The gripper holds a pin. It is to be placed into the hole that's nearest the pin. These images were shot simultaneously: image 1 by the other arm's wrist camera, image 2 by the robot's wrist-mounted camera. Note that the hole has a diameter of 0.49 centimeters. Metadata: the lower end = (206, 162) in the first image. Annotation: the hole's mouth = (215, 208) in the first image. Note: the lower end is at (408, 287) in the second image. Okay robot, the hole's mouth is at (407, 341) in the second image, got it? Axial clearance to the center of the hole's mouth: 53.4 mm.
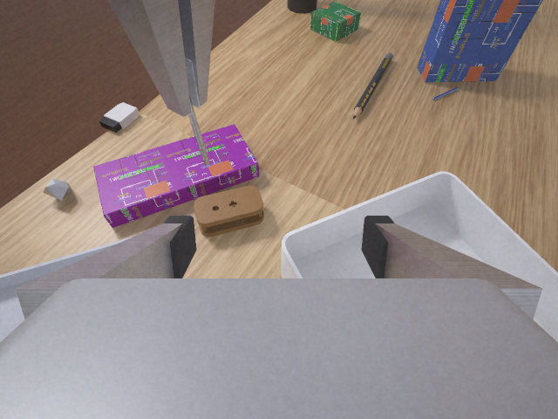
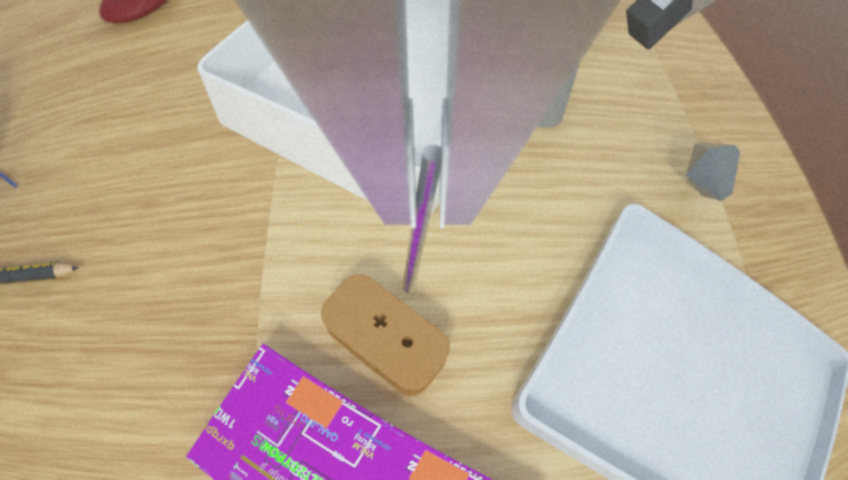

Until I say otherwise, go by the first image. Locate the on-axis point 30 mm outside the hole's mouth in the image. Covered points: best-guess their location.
(209, 183)
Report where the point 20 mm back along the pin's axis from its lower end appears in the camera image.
(200, 141)
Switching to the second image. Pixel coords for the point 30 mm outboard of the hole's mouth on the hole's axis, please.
(407, 318)
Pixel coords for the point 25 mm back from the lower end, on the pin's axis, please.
(415, 250)
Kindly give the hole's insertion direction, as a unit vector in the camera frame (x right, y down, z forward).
[-0.05, 0.47, 0.88]
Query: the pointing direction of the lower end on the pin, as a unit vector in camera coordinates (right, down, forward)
[-0.10, 0.47, 0.88]
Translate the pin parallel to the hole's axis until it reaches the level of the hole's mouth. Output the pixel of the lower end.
(407, 336)
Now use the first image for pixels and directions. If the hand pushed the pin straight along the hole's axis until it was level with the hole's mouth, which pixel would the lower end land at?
(217, 209)
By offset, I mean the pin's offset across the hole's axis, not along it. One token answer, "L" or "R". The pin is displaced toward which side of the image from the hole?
R
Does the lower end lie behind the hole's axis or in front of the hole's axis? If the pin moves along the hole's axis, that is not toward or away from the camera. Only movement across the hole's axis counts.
In front
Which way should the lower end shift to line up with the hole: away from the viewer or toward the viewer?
Away
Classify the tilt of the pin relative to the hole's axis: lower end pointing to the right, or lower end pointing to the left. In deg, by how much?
3° right
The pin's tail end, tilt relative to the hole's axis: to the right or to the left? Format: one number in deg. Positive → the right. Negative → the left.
-3
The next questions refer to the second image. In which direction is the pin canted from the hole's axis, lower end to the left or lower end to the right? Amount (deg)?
3° left
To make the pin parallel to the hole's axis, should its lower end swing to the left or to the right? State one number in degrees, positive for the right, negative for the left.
3
